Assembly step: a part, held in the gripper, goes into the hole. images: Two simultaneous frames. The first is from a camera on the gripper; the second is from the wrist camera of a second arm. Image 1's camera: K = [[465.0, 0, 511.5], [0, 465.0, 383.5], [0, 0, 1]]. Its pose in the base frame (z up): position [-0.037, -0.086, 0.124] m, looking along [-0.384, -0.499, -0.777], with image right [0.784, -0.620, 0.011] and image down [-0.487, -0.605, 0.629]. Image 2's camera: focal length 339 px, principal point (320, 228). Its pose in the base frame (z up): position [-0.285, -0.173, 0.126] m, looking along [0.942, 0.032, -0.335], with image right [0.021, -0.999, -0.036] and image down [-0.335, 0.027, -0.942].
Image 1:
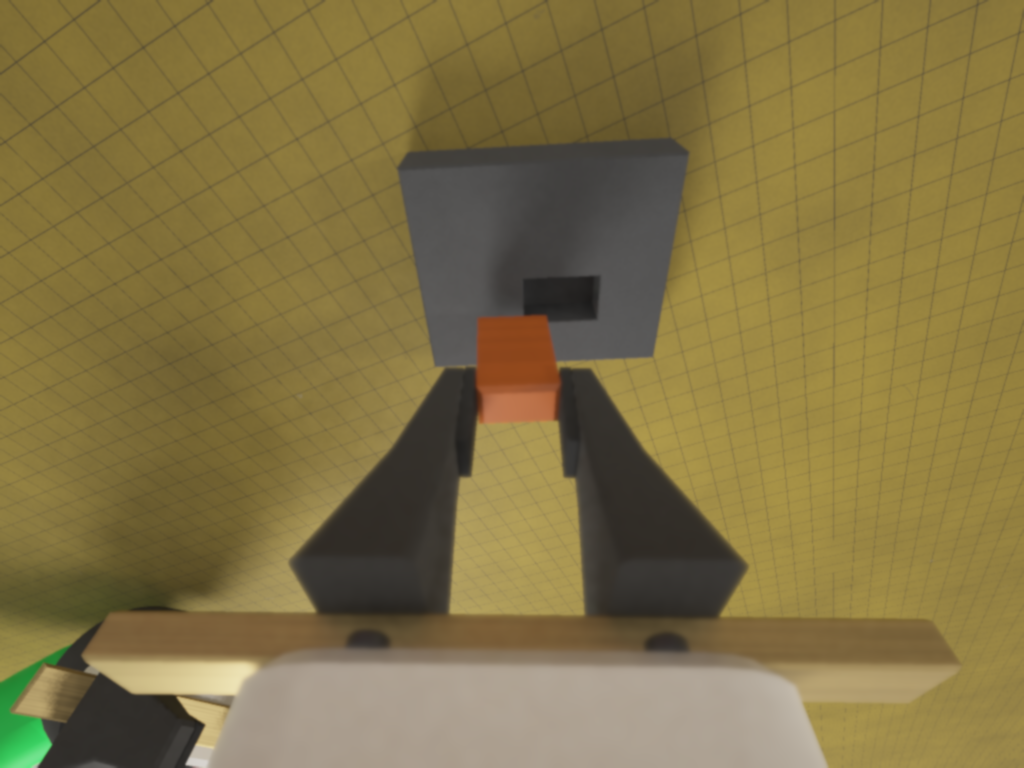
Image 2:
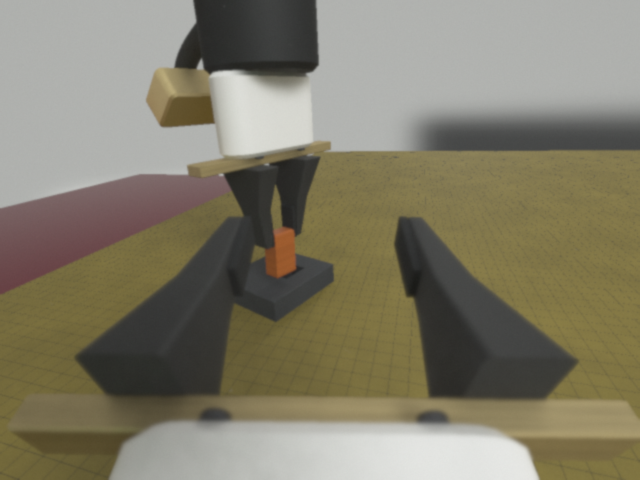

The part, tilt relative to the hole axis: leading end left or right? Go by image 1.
left
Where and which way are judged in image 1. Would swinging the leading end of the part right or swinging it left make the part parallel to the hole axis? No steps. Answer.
right
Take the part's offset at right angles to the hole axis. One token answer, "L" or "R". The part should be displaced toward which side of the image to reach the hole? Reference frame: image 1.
R
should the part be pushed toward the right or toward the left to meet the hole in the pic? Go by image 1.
toward the right
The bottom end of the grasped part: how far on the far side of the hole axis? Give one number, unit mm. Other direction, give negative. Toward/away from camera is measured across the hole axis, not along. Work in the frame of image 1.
5
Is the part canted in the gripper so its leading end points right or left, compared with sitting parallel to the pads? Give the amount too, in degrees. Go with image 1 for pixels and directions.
3.6° left
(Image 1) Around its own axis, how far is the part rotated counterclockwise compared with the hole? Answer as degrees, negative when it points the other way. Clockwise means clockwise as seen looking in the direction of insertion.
-2.4
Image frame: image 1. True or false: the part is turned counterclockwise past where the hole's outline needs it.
False
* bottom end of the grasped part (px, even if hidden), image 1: (511, 331)
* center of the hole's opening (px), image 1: (561, 300)
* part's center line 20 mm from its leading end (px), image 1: (516, 377)
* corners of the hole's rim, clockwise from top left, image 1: (522, 279), (600, 275), (597, 319), (524, 323)
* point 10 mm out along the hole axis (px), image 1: (564, 319)
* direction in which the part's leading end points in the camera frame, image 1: [-0.05, -0.62, 0.78]
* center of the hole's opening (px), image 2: (289, 270)
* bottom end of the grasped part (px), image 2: (281, 273)
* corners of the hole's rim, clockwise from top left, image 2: (272, 273), (291, 263), (304, 267), (286, 278)
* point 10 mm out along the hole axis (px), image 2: (288, 258)
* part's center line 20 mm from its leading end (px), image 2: (279, 245)
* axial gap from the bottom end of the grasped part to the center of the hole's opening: 5 mm
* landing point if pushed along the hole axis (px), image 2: (282, 280)
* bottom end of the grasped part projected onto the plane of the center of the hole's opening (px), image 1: (511, 320)
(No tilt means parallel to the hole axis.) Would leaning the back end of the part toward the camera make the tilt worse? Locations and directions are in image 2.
No
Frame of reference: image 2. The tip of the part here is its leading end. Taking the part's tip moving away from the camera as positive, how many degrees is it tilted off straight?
-2.0°
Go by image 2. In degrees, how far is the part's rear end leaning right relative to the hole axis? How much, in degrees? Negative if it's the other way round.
1.3
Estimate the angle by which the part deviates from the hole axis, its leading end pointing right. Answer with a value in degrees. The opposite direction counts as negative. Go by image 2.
-1.3
